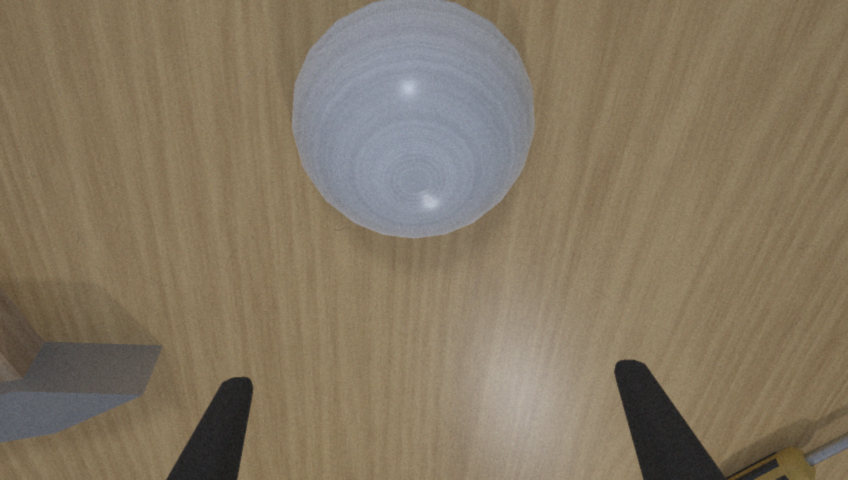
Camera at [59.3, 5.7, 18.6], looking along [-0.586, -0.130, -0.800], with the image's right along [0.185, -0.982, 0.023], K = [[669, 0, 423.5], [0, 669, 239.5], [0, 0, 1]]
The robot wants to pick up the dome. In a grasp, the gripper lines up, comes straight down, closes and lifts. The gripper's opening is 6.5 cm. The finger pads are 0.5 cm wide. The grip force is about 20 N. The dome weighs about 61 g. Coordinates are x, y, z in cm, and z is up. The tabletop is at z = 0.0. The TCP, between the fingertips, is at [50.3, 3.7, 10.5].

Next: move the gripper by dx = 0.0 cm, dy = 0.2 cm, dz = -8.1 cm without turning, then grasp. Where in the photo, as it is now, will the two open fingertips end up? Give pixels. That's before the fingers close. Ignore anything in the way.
[298, 157] and [533, 147]

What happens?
It slips out of the fingers as they lift.

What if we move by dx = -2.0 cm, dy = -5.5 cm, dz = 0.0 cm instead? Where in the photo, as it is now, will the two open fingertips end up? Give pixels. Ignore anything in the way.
[516, 476] and [829, 462]

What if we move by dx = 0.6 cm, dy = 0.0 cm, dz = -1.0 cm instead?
[262, 323] and [612, 307]
